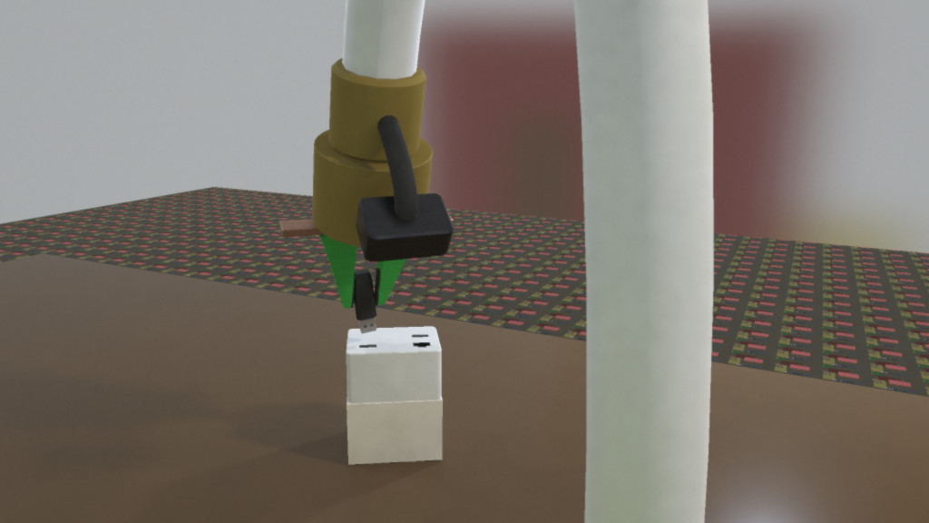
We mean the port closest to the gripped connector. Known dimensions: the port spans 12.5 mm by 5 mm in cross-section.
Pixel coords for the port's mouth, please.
(367, 346)
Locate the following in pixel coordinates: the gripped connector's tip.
(368, 331)
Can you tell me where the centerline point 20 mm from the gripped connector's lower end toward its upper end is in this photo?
(365, 307)
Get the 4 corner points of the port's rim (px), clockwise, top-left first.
(359, 345), (376, 344), (376, 347), (359, 347)
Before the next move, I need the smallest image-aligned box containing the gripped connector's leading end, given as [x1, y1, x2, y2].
[360, 328, 376, 334]
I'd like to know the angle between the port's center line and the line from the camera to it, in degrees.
70
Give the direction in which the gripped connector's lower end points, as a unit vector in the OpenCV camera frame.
[0.08, 0.94, 0.33]
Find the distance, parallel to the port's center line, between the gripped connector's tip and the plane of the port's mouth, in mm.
9.8 mm
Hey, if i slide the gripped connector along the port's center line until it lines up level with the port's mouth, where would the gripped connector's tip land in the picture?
(368, 343)
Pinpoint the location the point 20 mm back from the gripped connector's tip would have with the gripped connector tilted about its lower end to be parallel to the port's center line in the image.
(368, 306)
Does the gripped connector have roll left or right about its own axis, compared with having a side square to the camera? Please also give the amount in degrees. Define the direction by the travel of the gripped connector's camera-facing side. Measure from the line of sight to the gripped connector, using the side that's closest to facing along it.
Can't tell exactly from this view: somewhere between 3 degrees right and 34 degrees right. A closer look or another angle would help.
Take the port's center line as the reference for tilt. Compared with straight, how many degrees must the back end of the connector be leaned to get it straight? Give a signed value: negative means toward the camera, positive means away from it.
+5°
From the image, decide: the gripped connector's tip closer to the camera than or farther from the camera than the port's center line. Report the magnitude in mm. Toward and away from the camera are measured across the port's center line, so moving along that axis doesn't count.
6.7 mm farther
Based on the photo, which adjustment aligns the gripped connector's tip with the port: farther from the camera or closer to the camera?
closer
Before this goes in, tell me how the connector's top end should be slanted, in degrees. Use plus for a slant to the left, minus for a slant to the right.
-6°
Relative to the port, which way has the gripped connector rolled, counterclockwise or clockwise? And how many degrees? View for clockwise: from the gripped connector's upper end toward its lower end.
Hard to tell from this view: probably between 7 degrees counterclockwise and 38 degrees counterclockwise. I'd look again from closer, or from another side.
